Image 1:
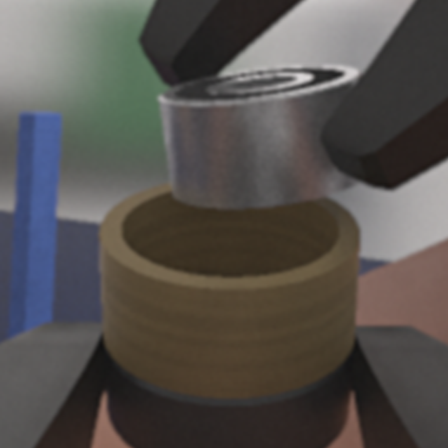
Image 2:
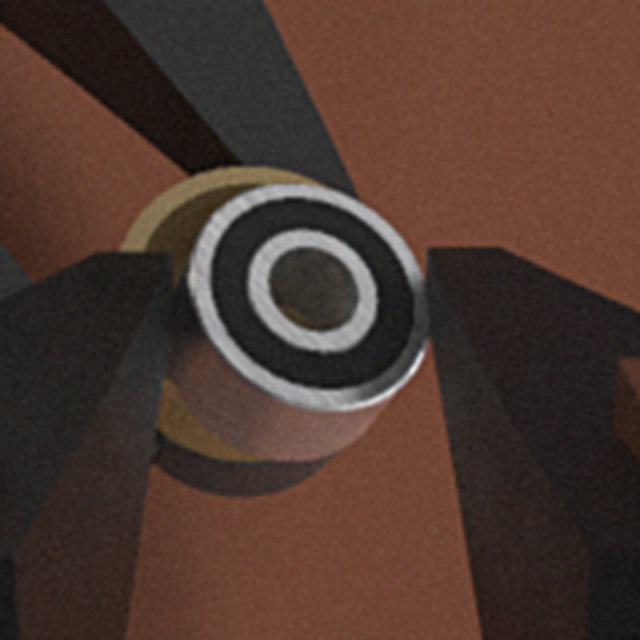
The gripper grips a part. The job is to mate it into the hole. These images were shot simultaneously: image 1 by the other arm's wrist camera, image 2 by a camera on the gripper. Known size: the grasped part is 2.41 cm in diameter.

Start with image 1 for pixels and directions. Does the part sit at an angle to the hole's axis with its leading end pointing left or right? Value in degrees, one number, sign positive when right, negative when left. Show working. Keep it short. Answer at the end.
Leading end at (270, 179)
10 mm back along its center line: (261, 98)
If it were straight, that would be at (273, 100)
The difference has a component of 11.5 px left
At about 8.45 px/mm, that's 11.5 / 8.45 = 1.4 mm
Its rear end leans asin(1.4 / 10) = 8° that way, so its leading end points right
Answer: +8

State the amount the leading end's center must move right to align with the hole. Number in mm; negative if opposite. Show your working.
Leading end at (270, 179), hole at (230, 226)
Gap along the axis ≈ 2.5 mm
Pushed straight in, it lands at (270, 198)
Its miss has a component of 39.4 px right
Scale that way ≈ 8.46 px/mm
Offset = 39.4 / 8.46 = 4.7 mm
Answer: -4.7

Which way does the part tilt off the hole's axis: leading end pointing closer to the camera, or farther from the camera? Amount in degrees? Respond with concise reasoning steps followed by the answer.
Leading end at (270, 179)
10 mm back along its center line: (261, 98)
If it were straight, that would be at (273, 100)
The difference has a component of 3.8 px farther from the camera
At about 2.58 px/mm, that's 3.8 / 2.58 = 1.5 mm
Its rear end leans asin(1.5 / 10) = 9° that way, so its leading end points closer to the camera
Answer: 9 deg closer

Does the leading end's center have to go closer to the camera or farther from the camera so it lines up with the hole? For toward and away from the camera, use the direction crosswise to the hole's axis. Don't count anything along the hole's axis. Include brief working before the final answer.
Image 1: leading end at (270, 179), hole at (230, 226)
Image 2: leading end at (278, 345), hole at (253, 279)
Let g be the gap along the axis, d the offset away from image 1's camera, and s the offset to the right in image 1
s ≈ 4.7 mm
In image 1 it looks 5.7 mm out along the axis: 0.91 g + 0.42 d - 0.01 s = 5.7
In image 2 it looks 3.4 mm across the axis (right is positive): 0.78 d - 0.62 s = 3.4
Solving: g = 2.6 mm, d = 8.1 mm
Answer: closer
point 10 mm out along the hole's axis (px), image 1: (231, 144)
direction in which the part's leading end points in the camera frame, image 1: [0.12, 0.97, 0.20]
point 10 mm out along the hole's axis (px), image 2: (260, 229)
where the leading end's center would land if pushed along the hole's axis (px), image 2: (276, 356)

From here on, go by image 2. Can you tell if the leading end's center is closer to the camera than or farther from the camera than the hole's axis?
closer
